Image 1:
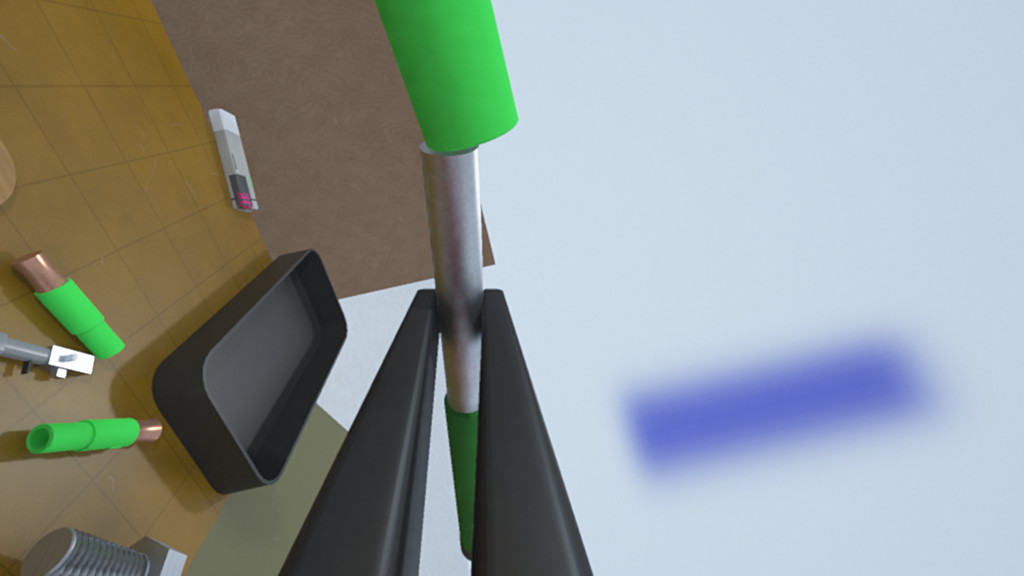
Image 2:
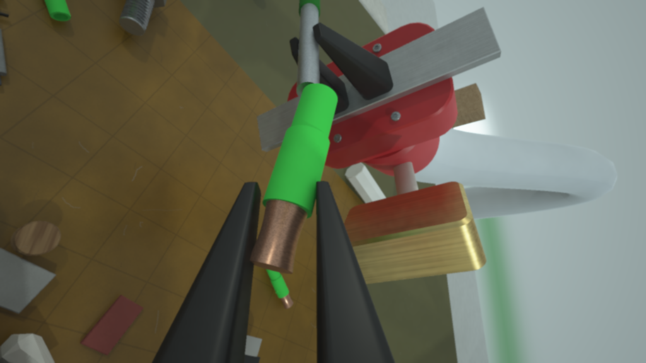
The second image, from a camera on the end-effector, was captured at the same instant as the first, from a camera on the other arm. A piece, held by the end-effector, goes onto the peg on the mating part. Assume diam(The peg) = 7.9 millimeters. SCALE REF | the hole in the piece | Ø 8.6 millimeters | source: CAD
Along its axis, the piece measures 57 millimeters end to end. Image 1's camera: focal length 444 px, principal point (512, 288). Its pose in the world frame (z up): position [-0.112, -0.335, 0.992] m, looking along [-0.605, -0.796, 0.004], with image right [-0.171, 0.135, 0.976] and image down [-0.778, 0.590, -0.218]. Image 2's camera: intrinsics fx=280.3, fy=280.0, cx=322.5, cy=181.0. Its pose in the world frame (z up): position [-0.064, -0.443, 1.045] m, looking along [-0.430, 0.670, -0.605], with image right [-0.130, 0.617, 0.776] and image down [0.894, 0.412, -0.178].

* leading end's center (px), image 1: (472, 133)
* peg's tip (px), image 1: (449, 145)
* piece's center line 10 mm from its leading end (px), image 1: (447, 47)
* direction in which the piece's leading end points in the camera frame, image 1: [0.24, 0.79, 0.56]
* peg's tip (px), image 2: (308, 91)
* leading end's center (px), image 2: (320, 96)
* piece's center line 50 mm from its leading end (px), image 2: (278, 239)
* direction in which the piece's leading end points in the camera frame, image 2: [0.21, -0.88, 0.43]
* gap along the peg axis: 2.4 mm
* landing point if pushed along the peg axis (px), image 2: (320, 91)
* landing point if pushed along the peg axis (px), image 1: (473, 151)
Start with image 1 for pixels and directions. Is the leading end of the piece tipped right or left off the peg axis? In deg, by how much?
right, 15°
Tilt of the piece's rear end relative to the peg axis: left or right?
left
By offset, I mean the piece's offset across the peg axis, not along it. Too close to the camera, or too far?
Too close.
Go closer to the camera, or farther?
Farther.
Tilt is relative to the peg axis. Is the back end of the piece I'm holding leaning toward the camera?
No.
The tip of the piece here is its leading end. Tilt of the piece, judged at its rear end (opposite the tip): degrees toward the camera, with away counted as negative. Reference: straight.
-3°
